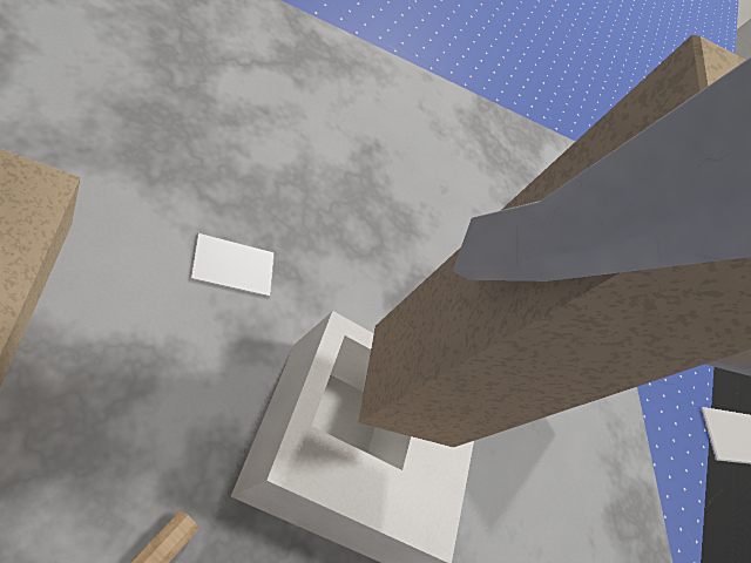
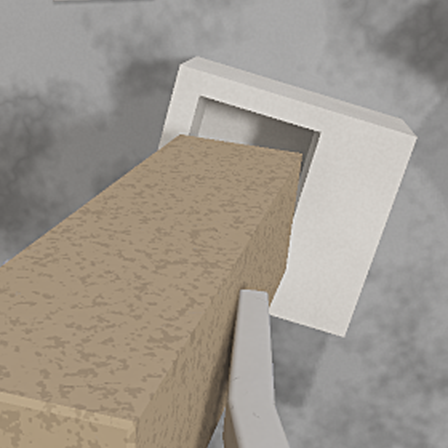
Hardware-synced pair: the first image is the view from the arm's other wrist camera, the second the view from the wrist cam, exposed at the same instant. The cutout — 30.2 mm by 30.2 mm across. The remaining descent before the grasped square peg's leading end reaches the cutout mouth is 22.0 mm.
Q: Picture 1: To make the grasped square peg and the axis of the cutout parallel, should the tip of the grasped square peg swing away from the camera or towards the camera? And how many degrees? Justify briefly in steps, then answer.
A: Tip at [412, 386]
50 mm back along its center line: [520, 322]
If it were straight, that would be at [547, 316]
The difference has a component of 24.3 px towards the camera
At about 3.34 px/mm, that's 24.3 / 3.34 = 7.3 mm
Its back end leans asin(7.3 / 50) = 8° that way, so its tip points away from the camera
Answer: Towards, 8 degrees
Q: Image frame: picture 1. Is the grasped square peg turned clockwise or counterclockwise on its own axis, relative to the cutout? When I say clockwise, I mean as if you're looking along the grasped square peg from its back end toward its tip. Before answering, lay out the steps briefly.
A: Across its tip, its midline runs from [406, 433] to [418, 342]
Matched to the cutout, that would run from [398, 430] to [425, 344]
So it's rolled about 10° counterclockwise
Answer: Counterclockwise
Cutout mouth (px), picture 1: [372, 400]
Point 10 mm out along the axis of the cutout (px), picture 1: [390, 391]
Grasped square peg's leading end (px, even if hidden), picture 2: [234, 202]
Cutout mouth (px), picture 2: [242, 173]
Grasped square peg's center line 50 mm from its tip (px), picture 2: [166, 291]
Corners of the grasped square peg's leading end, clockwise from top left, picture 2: [183, 136], [299, 155], [284, 266], [174, 246]
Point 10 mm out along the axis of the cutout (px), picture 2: [239, 182]
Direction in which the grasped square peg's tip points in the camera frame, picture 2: [0.21, -0.35, 0.91]
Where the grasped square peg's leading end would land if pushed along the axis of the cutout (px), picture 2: [242, 181]
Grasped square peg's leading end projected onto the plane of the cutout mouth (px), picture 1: [372, 407]
